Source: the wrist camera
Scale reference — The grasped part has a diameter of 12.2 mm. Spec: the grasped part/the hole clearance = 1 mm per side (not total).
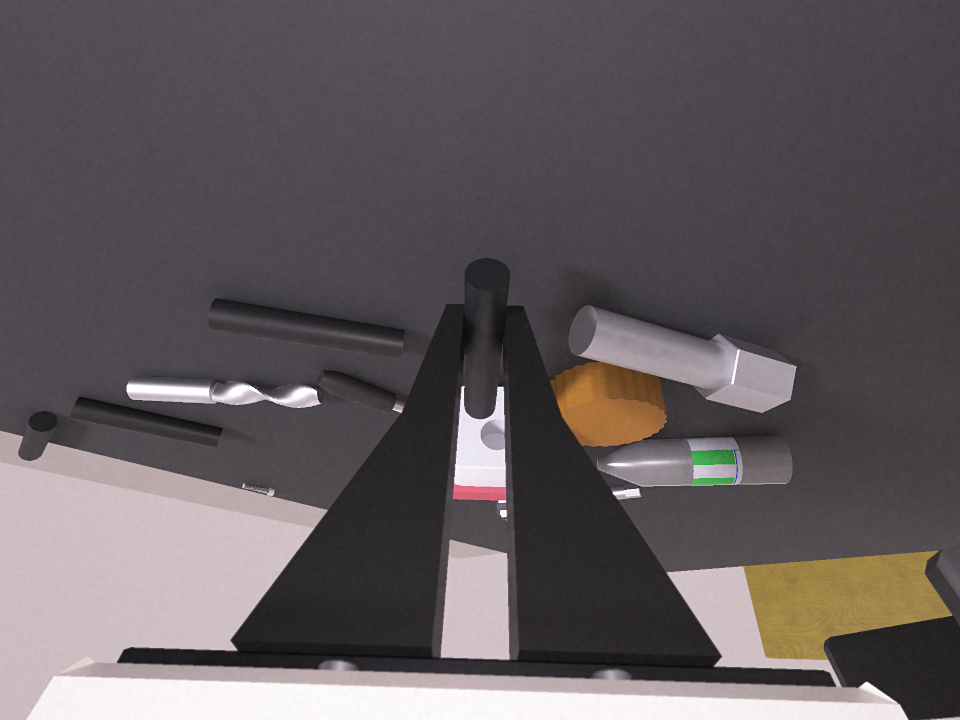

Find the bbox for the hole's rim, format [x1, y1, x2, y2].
[480, 419, 513, 450]
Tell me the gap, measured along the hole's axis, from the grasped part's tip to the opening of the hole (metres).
0.024
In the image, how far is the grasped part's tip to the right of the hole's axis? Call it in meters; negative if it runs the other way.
-0.008
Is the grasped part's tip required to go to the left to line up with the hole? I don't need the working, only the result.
No
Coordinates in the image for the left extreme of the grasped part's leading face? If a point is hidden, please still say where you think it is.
(464, 404)
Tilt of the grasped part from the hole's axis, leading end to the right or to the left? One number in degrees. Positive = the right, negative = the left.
-1
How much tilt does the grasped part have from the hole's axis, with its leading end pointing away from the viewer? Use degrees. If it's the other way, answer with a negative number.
-3
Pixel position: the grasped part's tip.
(479, 405)
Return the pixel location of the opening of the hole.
(496, 434)
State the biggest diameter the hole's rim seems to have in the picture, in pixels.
33
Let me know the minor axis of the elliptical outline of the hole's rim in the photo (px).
31
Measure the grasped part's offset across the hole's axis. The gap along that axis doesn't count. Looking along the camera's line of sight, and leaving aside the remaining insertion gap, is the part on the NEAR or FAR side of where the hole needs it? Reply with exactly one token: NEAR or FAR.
FAR
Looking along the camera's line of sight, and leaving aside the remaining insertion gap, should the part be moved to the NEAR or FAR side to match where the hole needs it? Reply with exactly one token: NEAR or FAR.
NEAR
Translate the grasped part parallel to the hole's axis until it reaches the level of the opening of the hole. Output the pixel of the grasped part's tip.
(479, 430)
